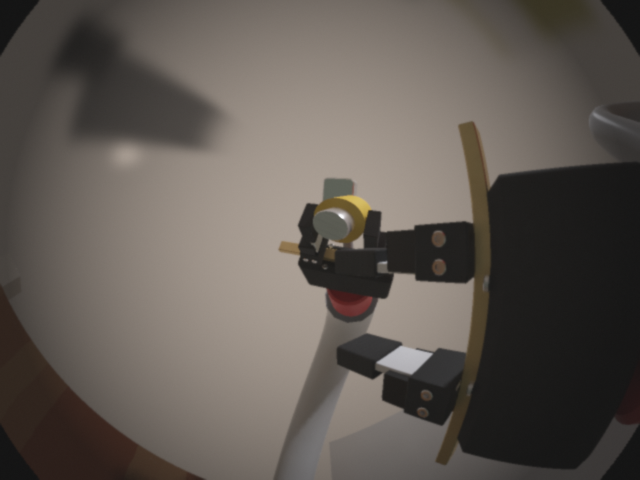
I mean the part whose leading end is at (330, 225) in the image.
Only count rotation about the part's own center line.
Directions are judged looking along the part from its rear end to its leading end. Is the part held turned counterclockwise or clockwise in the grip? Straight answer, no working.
Counterclockwise
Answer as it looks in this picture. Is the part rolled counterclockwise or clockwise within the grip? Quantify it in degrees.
Clockwise, 15 degrees
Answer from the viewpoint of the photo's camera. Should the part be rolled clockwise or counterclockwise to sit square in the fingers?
Counterclockwise
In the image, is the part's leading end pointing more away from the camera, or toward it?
Toward
